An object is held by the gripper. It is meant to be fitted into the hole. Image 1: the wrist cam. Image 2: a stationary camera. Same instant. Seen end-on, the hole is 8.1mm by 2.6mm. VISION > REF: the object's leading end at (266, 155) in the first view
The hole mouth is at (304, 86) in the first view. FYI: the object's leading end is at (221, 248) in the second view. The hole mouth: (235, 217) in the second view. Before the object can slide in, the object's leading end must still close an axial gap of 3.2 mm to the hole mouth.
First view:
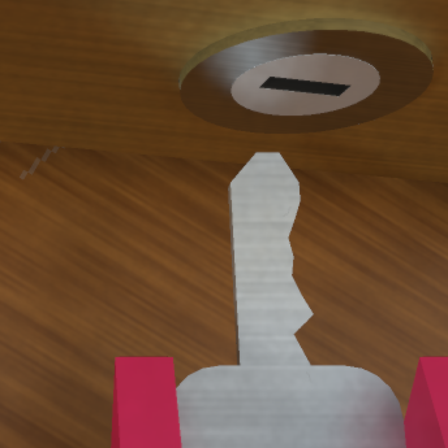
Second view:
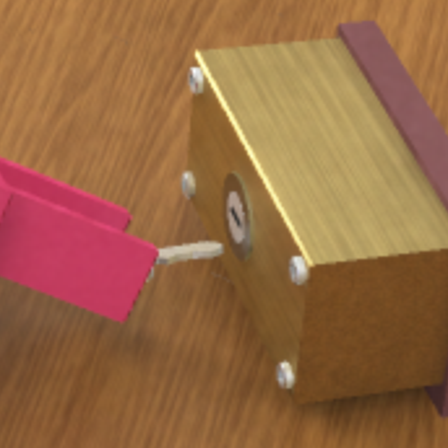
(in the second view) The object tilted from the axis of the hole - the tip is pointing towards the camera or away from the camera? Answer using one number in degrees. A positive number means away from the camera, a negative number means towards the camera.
-2

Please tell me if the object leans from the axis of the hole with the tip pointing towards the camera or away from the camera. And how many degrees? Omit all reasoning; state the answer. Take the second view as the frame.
towards, 2 deg

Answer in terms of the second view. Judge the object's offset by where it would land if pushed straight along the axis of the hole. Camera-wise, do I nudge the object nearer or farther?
nearer

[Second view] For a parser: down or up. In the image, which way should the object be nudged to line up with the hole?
up

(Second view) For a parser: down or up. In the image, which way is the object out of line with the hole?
down

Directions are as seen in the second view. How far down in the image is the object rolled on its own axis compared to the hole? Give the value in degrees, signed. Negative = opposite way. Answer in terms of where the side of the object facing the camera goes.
-15
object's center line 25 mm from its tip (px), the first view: (282, 418)
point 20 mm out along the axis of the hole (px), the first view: (325, 298)
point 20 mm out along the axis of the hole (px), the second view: (162, 225)
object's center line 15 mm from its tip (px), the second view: (166, 256)
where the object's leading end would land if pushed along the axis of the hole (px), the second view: (233, 246)
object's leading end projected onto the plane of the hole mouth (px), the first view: (263, 125)
